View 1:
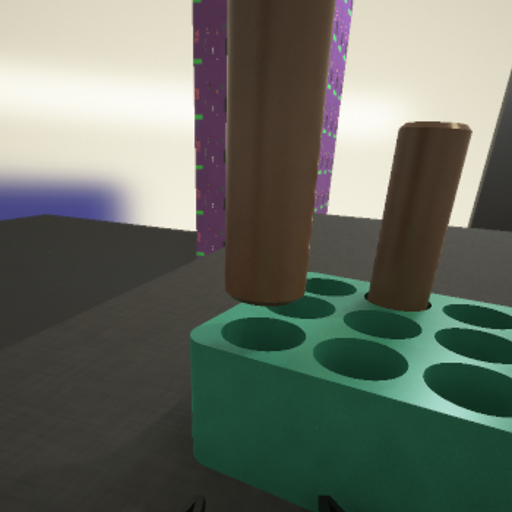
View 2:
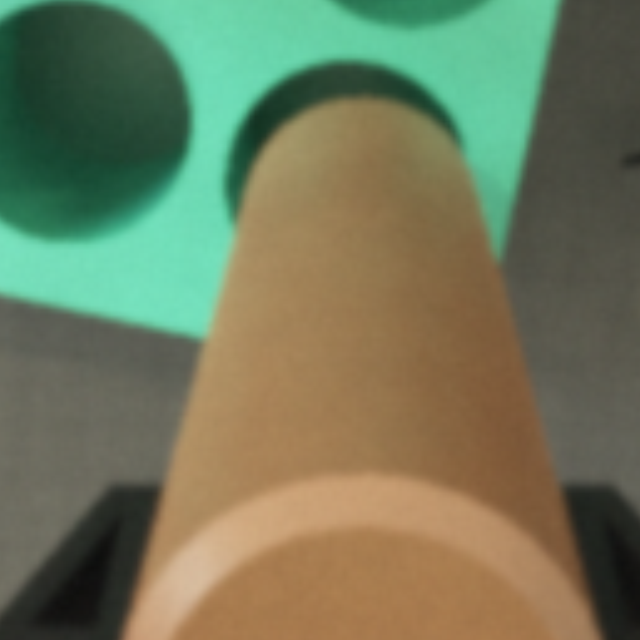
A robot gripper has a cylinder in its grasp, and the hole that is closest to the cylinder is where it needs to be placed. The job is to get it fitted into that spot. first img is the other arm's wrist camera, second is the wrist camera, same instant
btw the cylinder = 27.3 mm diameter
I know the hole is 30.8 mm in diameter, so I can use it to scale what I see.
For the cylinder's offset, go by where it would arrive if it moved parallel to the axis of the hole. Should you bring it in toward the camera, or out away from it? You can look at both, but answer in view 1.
Out away from it

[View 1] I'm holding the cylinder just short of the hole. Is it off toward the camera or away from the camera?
It's off toward the camera.

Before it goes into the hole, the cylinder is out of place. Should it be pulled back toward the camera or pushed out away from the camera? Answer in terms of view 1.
Pushed out
